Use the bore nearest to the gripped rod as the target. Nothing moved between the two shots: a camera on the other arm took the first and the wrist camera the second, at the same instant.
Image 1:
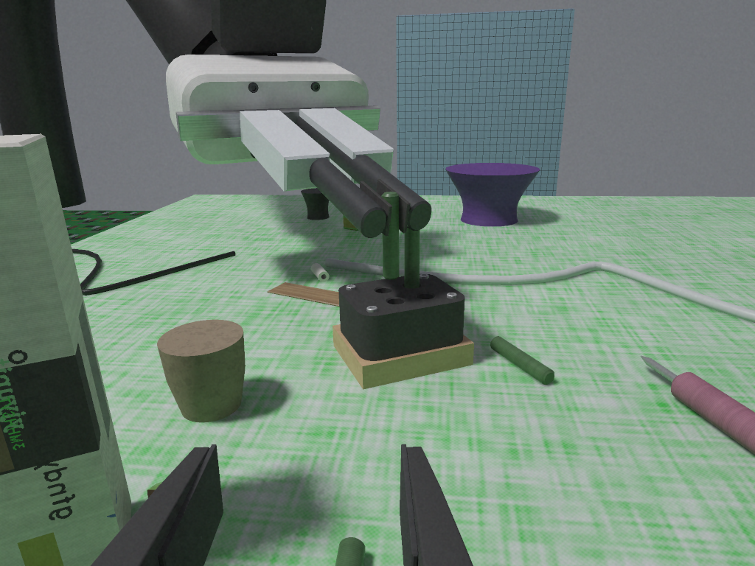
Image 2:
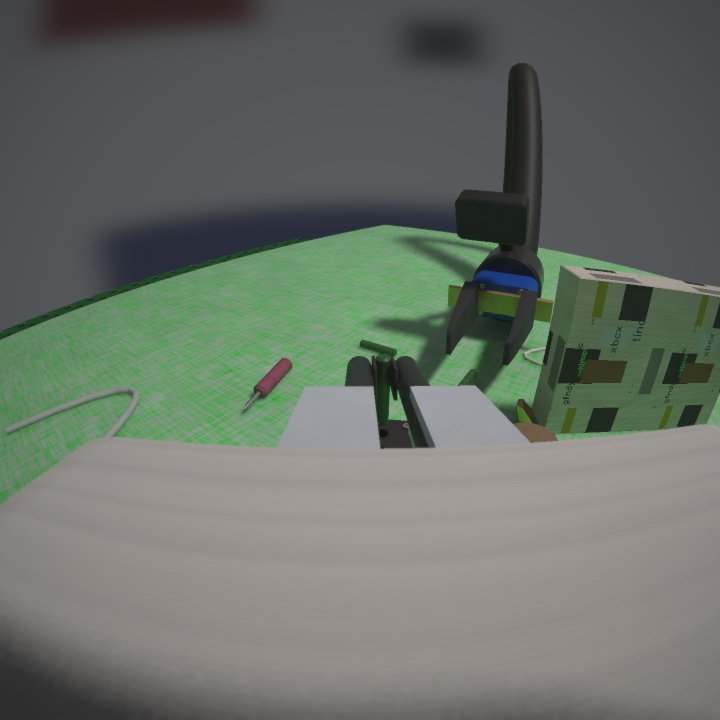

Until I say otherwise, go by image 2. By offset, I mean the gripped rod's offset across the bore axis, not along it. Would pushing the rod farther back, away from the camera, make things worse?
No

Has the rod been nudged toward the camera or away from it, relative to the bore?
Toward it

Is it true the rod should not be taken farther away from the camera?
No
